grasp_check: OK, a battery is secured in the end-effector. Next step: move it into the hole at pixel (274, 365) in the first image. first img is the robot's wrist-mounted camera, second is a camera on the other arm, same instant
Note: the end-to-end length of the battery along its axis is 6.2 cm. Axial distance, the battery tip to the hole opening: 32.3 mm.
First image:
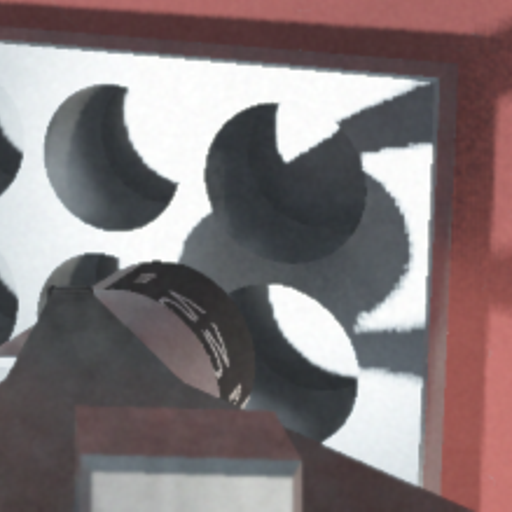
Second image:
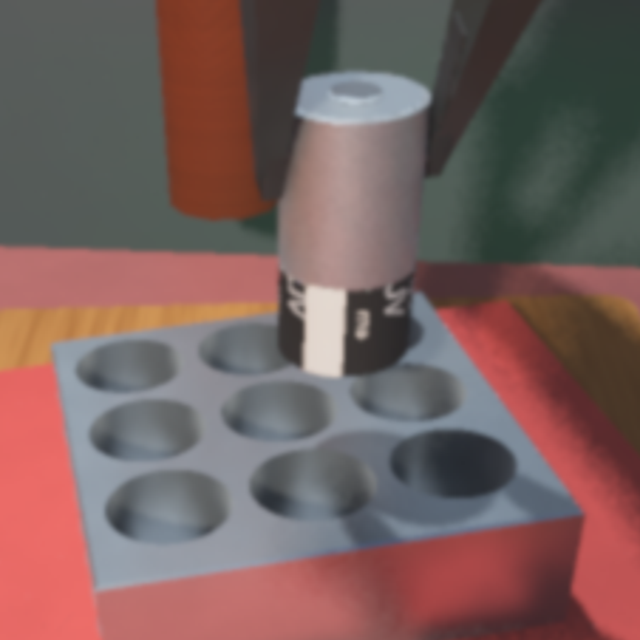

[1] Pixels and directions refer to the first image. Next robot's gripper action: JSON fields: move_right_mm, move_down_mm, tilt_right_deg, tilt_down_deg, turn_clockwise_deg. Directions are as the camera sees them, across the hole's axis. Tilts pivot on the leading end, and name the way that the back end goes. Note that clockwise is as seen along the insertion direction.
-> {"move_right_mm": 11.8, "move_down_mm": 11.4, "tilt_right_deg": -1, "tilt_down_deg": 1, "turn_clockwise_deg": 0}
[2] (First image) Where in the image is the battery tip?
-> (167, 349)
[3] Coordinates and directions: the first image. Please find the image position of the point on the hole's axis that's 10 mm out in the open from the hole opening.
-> (262, 382)
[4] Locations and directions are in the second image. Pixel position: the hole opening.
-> (312, 483)
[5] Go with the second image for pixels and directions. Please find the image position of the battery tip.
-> (342, 345)
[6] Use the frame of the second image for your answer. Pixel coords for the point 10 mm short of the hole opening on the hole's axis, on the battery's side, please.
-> (312, 451)
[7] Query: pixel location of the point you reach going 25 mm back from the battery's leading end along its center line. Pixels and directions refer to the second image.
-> (347, 251)
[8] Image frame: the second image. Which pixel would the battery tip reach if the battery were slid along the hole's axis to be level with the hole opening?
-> (340, 452)
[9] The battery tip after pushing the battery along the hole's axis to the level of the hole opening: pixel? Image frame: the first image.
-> (218, 302)
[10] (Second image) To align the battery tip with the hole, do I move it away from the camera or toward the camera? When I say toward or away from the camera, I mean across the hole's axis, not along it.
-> Toward
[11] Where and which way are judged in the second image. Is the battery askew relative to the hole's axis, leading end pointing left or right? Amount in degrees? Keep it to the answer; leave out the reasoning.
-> 1 degree left
